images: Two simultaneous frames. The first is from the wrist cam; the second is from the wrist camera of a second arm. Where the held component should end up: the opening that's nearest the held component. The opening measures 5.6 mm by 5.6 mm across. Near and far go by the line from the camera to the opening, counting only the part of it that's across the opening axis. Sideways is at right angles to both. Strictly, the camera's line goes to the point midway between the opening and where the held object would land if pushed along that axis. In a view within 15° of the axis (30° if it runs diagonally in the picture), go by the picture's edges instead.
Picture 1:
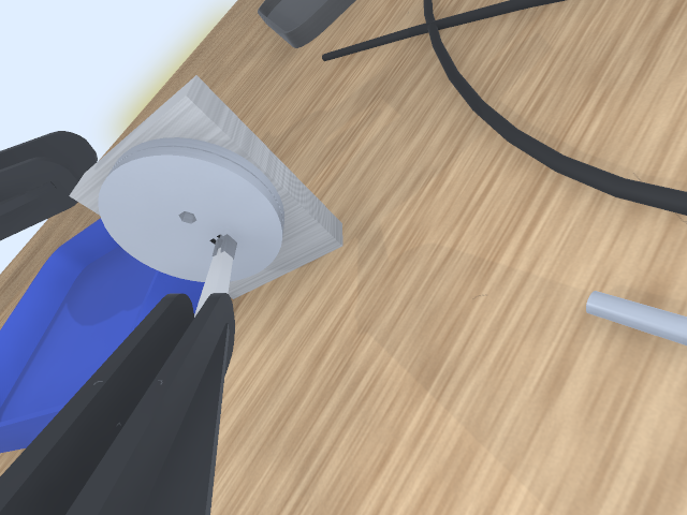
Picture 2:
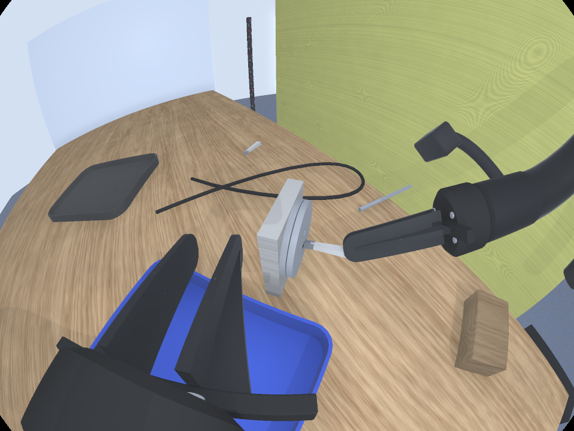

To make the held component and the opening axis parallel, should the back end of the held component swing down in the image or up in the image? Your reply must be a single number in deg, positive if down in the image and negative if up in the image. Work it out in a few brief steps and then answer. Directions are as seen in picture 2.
Tip at (304, 243)
30 mm back along its center line: (341, 251)
If it were straight, that would be at (341, 251)
The difference has a component of 0.6 px up in the image
At about 1.29 px/mm, that's 0.6 / 1.29 = 0.5 mm
Its back end leans asin(0.5 / 30) = 1° that way, so its tip points down in the image
=> 1

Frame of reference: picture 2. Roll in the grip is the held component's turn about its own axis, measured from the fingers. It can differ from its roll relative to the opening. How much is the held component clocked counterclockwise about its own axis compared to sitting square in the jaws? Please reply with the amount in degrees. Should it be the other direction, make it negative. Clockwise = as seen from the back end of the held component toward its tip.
30

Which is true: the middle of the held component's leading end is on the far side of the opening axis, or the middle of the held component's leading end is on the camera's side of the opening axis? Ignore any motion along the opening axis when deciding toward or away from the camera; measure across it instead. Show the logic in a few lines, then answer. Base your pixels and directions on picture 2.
Picture 2: tip at (304, 243), opening at (303, 245)
Picture 1: tip at (227, 240), opening at (221, 241)
Let g be the gap along the axis, d the offset away from picture 2's camera, and s the offset downward in picture 2
s ≈ -1.4 mm
In picture 2 it looks 0.4 mm out along the axis: 0.99 g + 0.11 d = 0.4
In picture 1 it looks 1.7 mm across the axis (right is positive): 0.99 d + 0.11 s = 1.7
Solving: g = 0.2 mm, d = 1.9 mm
=> Far side

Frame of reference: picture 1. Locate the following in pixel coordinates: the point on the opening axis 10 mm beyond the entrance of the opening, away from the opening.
(215, 263)

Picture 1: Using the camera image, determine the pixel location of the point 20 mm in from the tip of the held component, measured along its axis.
(216, 286)

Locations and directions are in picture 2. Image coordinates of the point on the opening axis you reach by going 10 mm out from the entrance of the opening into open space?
(315, 248)

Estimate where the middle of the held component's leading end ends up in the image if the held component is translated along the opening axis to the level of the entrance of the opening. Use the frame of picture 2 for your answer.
(304, 243)

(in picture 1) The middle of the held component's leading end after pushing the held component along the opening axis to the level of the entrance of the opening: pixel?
(227, 240)
